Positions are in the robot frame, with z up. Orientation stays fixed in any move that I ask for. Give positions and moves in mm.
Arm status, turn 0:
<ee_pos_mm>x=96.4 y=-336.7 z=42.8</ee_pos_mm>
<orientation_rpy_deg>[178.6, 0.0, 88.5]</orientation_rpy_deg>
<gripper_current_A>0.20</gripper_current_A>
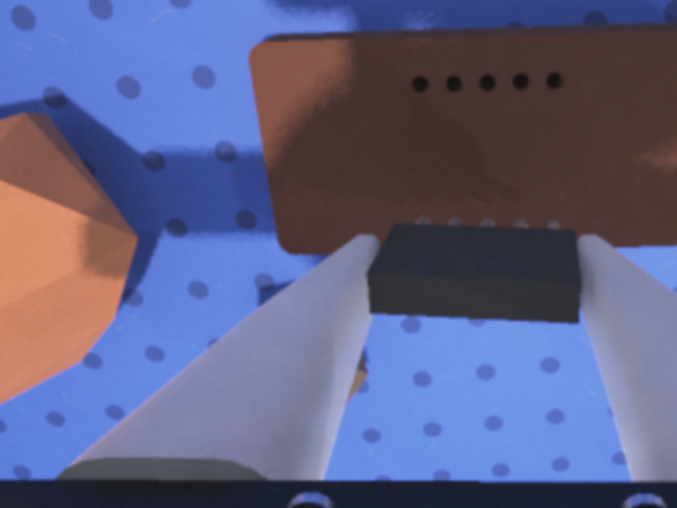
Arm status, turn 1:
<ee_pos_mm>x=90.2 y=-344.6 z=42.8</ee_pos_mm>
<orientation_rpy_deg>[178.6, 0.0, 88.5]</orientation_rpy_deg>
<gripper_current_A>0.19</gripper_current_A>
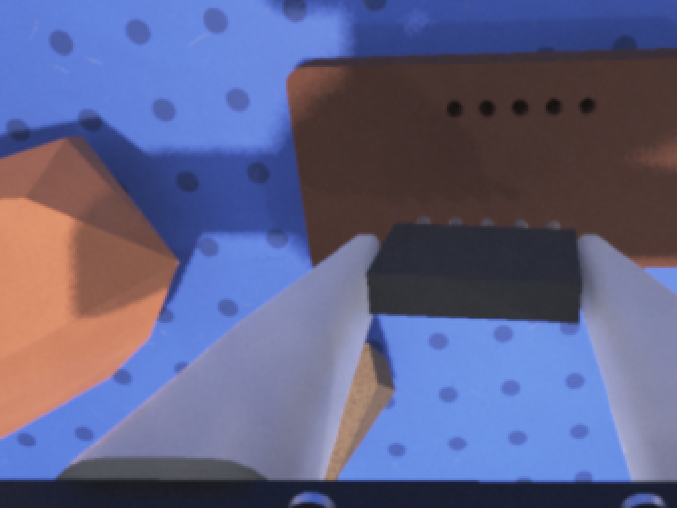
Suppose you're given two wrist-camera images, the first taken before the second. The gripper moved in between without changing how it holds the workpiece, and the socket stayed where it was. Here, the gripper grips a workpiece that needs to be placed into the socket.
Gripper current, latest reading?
0.19 A
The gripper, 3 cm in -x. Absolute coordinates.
x=60.2 y=-344.6 z=42.8
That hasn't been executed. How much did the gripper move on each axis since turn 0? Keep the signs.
x=-6.2 y=-7.9 z=0.0
